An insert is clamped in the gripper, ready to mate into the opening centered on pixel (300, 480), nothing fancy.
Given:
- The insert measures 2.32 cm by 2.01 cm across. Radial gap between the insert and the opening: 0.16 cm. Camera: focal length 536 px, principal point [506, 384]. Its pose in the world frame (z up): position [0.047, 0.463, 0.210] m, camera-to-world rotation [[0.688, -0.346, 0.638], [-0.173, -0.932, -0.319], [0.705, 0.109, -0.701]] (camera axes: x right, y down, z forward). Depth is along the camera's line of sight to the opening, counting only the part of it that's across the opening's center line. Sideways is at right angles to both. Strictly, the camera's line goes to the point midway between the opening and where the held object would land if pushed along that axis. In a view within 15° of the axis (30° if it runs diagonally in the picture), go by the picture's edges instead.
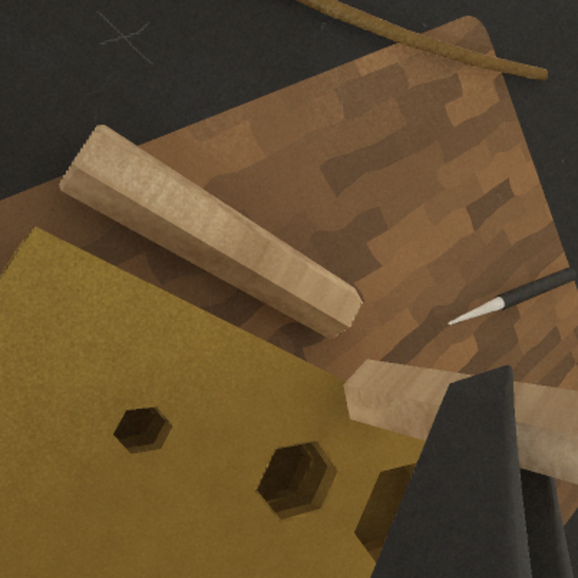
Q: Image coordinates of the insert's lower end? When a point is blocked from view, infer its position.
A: [370, 392]
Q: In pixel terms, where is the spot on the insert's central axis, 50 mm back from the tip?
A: [477, 415]
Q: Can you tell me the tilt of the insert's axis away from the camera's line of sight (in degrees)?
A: 35 degrees
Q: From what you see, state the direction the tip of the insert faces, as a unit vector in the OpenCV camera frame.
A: [-0.75, -0.12, 0.65]
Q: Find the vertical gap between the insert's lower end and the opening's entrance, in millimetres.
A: 9 mm
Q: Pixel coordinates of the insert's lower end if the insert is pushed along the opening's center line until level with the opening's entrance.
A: [357, 389]
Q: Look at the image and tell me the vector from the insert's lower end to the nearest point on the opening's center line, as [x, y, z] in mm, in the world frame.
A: [-27.8, -21.3, 0.0]
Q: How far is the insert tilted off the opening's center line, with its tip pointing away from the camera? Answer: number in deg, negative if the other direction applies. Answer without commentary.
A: -4
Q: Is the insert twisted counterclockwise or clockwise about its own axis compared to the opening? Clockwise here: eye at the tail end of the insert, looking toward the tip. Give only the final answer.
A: clockwise
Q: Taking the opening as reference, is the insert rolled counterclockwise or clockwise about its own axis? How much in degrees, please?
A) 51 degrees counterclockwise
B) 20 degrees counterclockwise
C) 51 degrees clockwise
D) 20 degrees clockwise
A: D
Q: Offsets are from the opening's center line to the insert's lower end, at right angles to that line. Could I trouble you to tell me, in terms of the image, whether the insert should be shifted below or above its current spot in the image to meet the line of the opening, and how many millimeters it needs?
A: Below, 34 mm
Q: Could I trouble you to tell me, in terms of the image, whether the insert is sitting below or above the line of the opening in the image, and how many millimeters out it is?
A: Above, 34 mm
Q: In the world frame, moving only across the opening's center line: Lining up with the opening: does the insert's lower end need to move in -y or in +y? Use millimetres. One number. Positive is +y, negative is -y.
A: -21
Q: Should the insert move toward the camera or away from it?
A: toward
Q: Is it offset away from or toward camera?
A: Away
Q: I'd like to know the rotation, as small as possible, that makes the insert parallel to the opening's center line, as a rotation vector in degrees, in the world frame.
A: [-2, -3, 0]
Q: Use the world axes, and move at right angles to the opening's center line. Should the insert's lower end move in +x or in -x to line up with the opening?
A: -x
